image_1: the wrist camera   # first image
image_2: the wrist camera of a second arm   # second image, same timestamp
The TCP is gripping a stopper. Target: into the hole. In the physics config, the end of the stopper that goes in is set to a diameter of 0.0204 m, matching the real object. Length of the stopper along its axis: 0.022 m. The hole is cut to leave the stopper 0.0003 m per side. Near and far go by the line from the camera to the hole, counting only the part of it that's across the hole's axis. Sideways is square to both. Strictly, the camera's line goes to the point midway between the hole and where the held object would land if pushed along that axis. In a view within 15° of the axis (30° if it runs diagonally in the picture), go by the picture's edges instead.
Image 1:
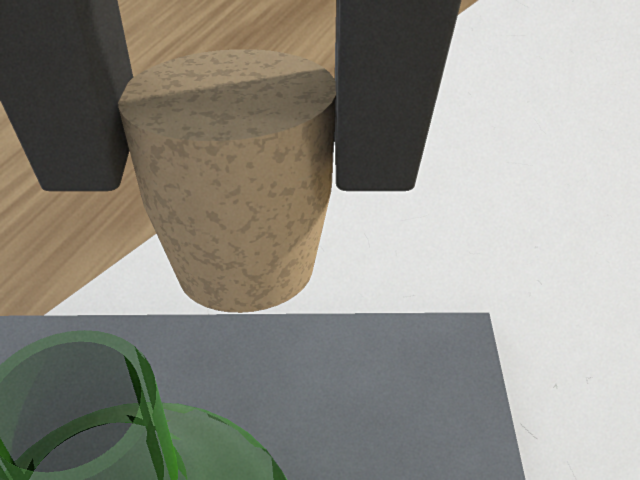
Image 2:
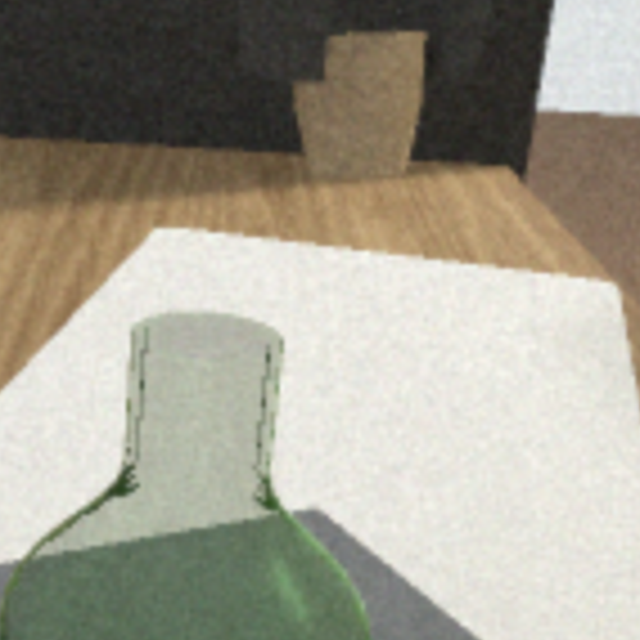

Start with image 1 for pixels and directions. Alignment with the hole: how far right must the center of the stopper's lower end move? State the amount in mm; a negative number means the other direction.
-26

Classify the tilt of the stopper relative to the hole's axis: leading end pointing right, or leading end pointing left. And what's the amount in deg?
Left, 2°

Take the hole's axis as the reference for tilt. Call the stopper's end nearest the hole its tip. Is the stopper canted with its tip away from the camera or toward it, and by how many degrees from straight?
Tip toward the camera, 10°

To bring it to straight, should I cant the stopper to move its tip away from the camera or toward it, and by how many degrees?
Tip away from the camera, 10°

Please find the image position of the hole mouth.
x=65, y=402

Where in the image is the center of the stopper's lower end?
x=246, y=268

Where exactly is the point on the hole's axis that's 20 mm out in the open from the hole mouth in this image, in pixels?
x=25, y=311

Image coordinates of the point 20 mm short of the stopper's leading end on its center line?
x=230, y=112

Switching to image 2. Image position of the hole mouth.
x=207, y=335

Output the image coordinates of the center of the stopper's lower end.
x=357, y=172

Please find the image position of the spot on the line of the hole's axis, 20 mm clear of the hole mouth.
x=217, y=219

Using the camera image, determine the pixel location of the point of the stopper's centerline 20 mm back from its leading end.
x=357, y=49

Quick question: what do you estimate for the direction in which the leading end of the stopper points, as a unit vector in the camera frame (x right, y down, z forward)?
[0.05, 0.97, 0.24]

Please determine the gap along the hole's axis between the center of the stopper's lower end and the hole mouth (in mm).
26 mm

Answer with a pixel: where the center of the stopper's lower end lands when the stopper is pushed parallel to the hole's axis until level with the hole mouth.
x=340, y=317

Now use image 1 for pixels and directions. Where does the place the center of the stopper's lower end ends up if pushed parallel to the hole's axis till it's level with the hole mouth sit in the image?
x=258, y=392

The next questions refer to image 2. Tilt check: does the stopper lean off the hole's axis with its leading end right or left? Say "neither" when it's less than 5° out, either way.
Right

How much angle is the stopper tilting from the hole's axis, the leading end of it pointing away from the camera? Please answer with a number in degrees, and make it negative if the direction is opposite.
-8

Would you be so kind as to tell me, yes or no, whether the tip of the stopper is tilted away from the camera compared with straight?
No

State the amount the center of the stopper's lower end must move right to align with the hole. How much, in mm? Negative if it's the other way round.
-22
